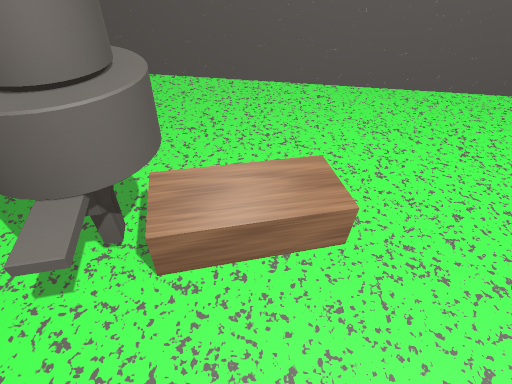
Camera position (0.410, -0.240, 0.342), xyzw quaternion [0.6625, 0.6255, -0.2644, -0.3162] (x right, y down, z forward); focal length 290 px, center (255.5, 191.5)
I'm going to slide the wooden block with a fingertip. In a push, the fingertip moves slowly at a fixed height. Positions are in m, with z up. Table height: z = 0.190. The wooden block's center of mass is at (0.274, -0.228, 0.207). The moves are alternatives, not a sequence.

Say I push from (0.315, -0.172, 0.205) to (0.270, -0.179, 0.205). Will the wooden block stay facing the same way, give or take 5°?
No.

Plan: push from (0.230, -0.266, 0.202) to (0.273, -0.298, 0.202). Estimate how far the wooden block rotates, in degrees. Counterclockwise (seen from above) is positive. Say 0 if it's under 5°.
18
